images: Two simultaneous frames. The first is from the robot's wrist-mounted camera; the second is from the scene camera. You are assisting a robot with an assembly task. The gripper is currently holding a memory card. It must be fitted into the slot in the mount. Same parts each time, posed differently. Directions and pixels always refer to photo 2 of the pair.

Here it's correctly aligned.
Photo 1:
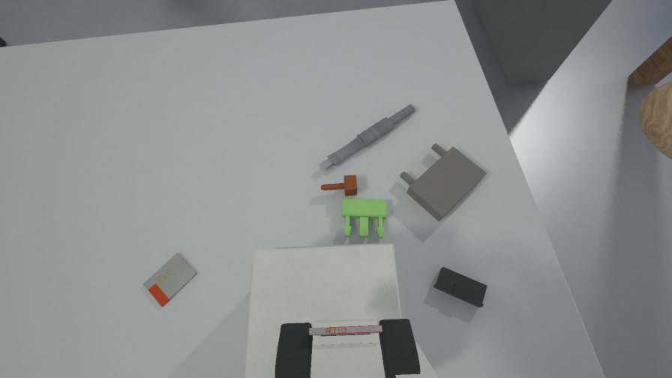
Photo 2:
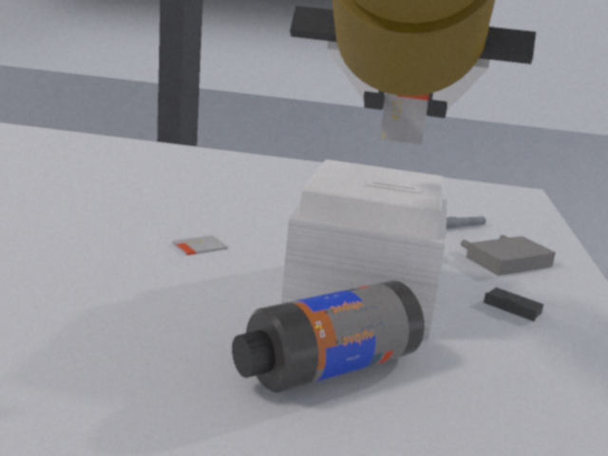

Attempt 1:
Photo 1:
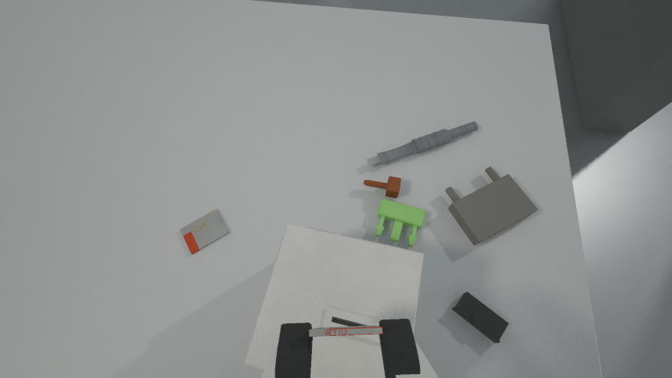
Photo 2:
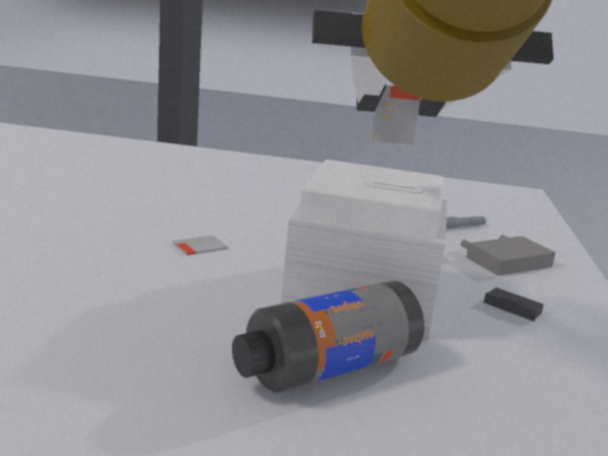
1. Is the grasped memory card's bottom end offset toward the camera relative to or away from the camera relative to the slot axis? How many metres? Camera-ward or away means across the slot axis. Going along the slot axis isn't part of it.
0.0033 m toward
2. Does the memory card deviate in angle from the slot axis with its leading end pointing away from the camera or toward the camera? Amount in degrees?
3° away
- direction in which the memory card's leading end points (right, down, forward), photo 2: [-0.10, 0.92, 0.39]

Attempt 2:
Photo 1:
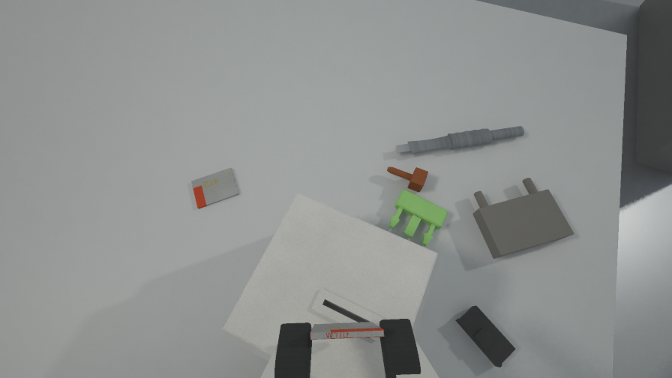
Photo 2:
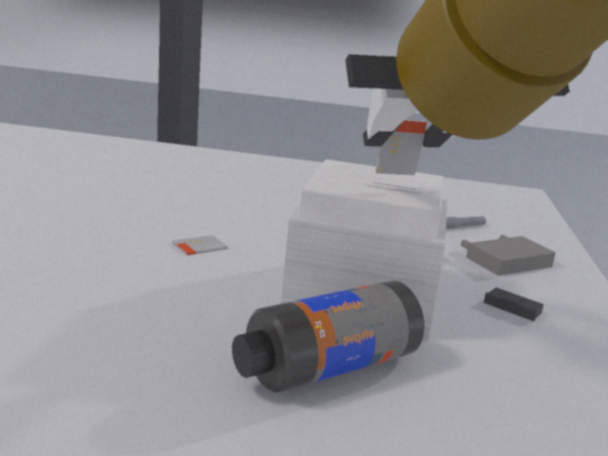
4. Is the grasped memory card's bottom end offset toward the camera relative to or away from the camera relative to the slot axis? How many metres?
0.0054 m toward
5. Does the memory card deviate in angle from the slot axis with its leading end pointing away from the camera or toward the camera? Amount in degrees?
4° away
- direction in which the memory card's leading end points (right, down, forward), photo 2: [-0.15, 0.90, 0.41]

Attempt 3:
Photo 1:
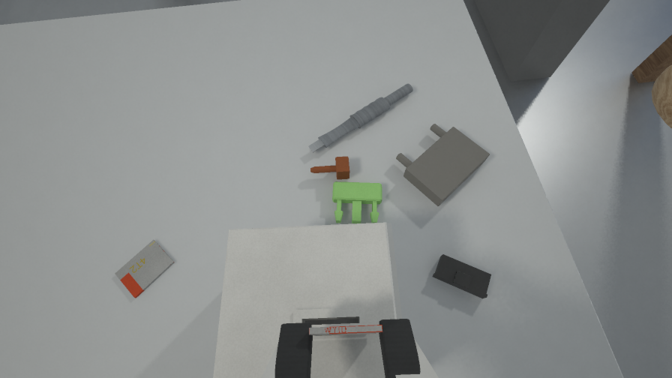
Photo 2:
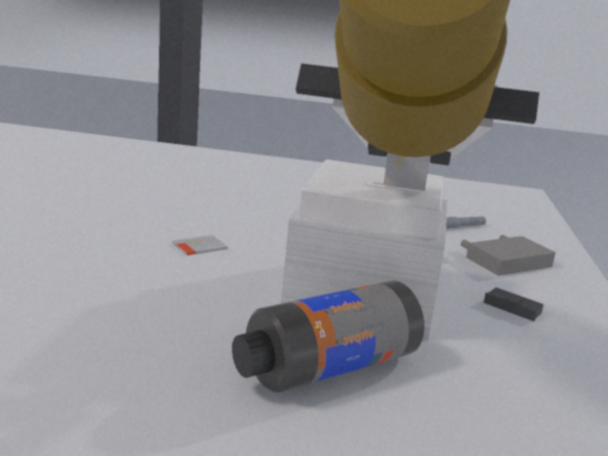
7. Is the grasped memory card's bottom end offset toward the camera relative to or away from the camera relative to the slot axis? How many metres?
0.0048 m toward
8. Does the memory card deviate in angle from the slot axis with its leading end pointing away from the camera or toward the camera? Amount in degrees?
0°
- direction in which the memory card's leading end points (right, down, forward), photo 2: [-0.09, 0.93, 0.34]

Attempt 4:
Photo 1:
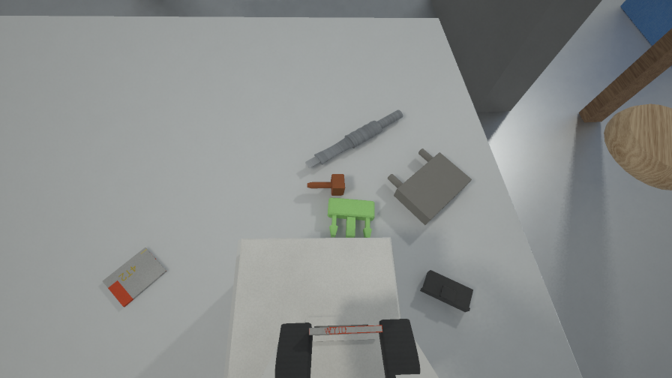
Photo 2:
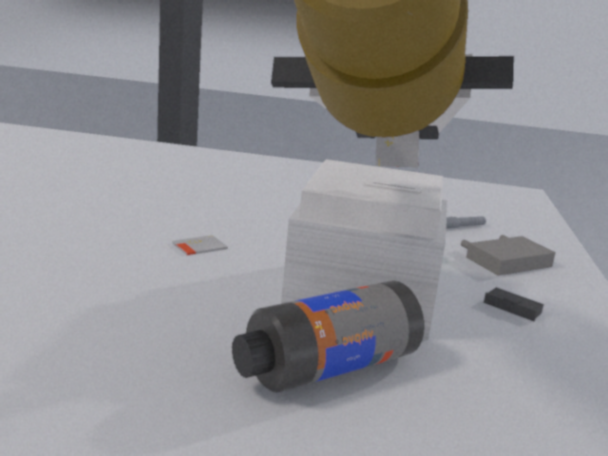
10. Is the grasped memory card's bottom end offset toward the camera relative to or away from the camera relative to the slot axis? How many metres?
0.0023 m toward
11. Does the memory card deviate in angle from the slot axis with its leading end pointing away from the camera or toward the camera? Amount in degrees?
3° away
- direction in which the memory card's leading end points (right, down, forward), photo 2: [0.03, 0.93, 0.37]
